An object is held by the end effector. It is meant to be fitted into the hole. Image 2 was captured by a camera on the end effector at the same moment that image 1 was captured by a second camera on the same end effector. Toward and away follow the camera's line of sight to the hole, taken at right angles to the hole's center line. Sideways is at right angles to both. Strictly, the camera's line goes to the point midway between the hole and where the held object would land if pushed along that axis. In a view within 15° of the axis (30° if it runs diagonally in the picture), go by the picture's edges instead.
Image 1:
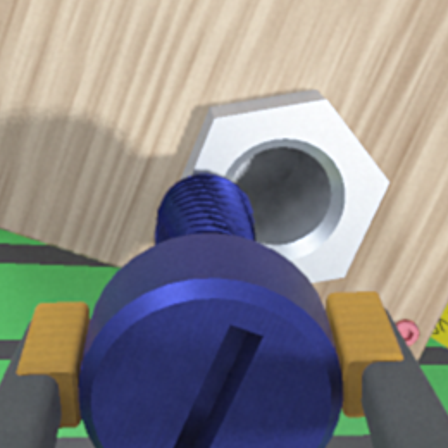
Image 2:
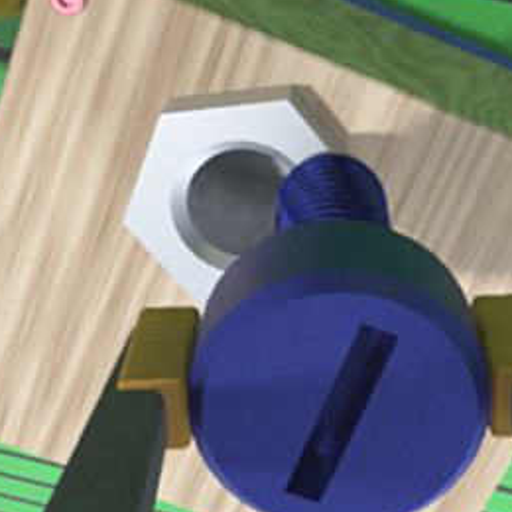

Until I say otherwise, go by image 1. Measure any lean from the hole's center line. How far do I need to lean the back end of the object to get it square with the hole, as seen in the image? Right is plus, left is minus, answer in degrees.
5°
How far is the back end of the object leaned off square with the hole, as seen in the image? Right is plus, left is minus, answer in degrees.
-5°
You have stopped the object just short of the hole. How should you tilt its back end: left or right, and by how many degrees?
Right, 5°
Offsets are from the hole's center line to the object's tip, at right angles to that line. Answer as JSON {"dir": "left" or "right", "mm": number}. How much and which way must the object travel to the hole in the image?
{"dir": "right", "mm": 12.8}
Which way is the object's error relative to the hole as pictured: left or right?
Left
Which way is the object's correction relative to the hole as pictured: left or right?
Right
